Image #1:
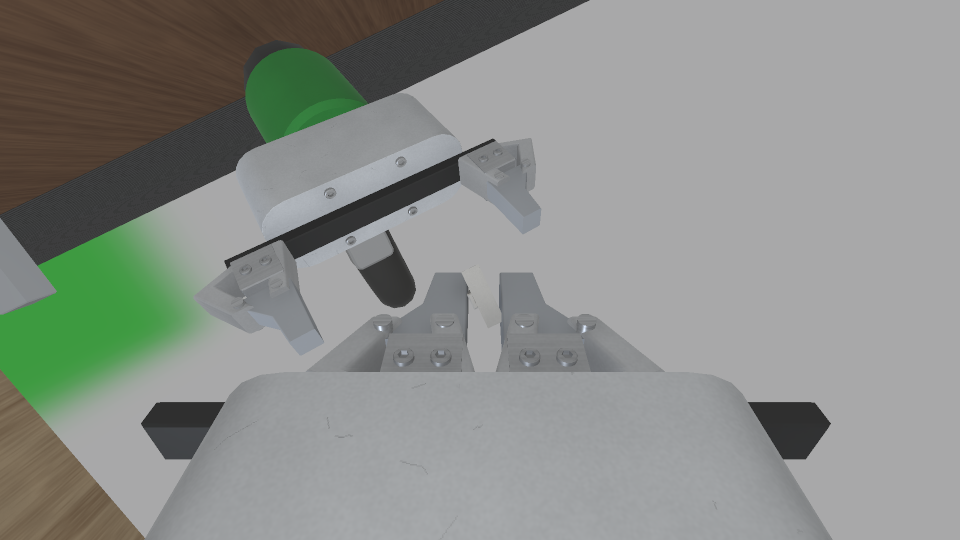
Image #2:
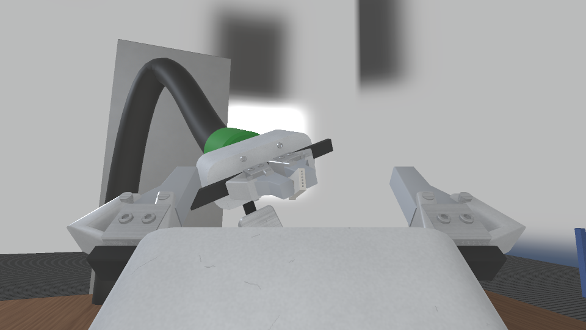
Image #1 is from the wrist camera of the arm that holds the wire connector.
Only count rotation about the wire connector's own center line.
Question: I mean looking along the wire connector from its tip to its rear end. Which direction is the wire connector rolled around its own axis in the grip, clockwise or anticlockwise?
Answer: Clockwise
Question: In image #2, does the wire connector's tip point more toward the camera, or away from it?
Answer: Toward
